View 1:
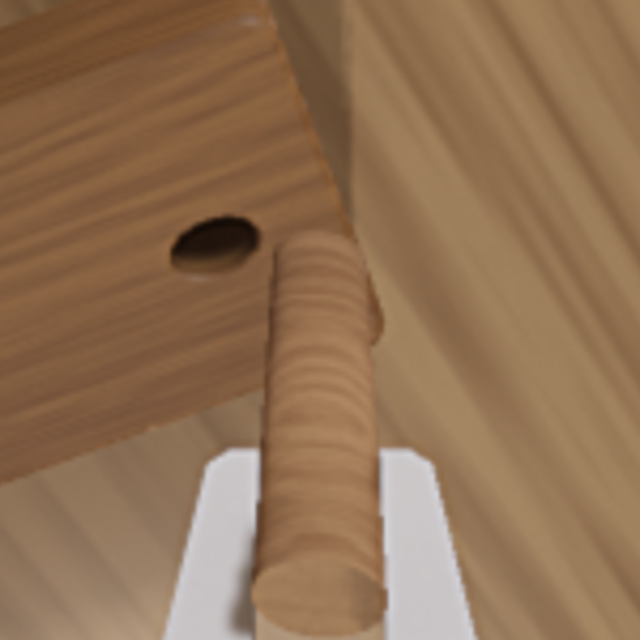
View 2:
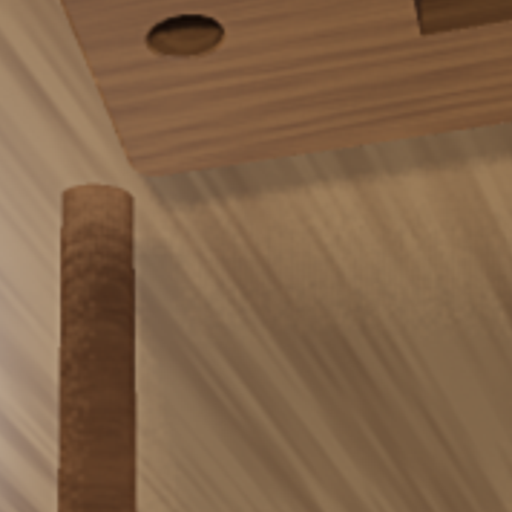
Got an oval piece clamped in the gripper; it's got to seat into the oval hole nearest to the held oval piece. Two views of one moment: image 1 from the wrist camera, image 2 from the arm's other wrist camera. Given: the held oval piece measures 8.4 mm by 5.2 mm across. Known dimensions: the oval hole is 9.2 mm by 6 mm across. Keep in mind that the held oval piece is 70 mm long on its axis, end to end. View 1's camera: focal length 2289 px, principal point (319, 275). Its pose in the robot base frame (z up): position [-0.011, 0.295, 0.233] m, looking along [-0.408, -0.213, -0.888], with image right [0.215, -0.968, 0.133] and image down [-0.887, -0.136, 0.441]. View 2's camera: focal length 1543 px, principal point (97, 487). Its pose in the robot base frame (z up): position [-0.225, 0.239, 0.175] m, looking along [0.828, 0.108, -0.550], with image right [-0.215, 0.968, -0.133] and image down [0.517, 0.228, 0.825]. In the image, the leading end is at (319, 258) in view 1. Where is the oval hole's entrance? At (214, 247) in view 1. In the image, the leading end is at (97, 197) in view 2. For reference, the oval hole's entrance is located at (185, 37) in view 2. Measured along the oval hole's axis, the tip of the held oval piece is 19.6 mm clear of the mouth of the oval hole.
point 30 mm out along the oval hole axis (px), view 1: (246, 395)
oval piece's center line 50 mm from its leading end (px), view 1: (319, 471)
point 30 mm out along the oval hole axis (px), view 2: (157, 223)
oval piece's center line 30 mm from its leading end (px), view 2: (97, 429)
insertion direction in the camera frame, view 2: [0.13, -0.82, 0.55]
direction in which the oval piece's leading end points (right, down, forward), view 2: [0.00, -0.91, 0.42]
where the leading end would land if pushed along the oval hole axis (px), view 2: (118, 82)
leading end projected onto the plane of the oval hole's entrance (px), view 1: (293, 172)

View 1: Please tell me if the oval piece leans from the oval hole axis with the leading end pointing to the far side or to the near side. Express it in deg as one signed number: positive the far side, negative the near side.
10

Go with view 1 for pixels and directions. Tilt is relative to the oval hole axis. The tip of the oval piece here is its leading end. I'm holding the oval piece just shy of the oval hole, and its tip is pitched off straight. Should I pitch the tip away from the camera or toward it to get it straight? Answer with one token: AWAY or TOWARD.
TOWARD

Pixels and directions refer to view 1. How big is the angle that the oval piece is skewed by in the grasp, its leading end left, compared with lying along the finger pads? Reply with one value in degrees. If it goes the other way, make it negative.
0

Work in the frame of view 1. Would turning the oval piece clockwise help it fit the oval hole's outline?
No.

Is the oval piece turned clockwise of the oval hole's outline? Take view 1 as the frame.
Yes.

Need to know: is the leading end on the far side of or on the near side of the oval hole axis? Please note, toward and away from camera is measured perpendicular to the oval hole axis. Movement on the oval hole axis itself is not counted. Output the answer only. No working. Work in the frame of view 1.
near side

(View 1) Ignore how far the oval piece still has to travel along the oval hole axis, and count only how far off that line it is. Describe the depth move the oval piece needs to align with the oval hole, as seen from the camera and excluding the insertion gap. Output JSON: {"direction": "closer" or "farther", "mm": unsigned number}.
{"direction": "farther", "mm": 5.9}

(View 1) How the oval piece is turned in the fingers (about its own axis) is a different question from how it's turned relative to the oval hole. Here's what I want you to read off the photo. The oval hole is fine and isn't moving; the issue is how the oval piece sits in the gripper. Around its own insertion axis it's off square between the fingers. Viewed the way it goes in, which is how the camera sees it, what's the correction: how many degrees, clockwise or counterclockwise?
7 degrees counterclockwise

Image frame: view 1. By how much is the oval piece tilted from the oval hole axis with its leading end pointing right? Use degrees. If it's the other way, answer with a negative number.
5

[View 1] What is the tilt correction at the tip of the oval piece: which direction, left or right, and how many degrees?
Left, 5°
